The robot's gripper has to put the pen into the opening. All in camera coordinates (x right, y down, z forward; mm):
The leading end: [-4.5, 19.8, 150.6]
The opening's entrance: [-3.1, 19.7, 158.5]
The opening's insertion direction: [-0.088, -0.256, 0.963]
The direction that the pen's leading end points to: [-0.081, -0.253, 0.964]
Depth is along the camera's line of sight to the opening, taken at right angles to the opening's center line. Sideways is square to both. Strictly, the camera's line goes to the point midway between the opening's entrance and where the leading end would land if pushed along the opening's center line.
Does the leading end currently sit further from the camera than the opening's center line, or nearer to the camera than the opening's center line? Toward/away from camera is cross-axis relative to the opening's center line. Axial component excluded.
nearer
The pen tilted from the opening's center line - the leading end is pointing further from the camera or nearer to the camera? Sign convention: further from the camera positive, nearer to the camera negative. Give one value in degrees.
0
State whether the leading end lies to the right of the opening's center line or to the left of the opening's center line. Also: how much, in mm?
left, 1.8 mm
